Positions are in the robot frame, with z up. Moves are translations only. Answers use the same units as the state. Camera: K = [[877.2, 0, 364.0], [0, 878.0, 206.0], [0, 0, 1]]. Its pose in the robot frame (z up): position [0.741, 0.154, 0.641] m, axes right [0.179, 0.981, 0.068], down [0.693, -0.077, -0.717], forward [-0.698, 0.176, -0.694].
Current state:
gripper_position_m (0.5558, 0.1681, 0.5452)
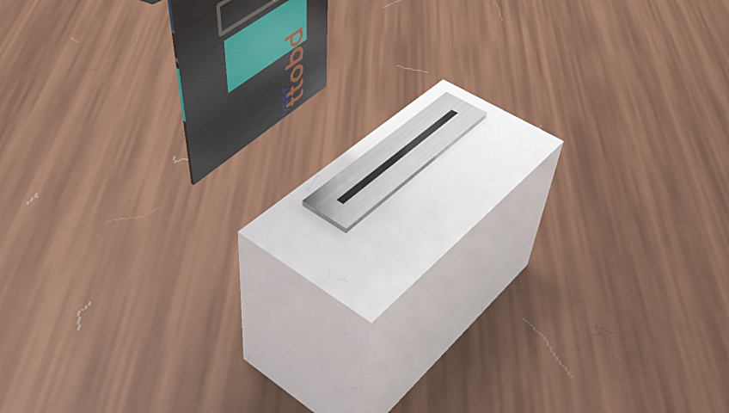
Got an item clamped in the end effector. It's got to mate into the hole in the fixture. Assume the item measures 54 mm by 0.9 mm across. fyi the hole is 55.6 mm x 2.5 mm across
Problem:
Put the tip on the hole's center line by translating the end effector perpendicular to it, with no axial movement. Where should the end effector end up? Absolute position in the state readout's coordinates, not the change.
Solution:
(0.5536, 0.2083, 0.5452)

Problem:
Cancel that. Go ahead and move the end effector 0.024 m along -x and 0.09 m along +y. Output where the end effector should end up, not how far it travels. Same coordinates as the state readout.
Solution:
(0.5318, 0.2581, 0.5452)
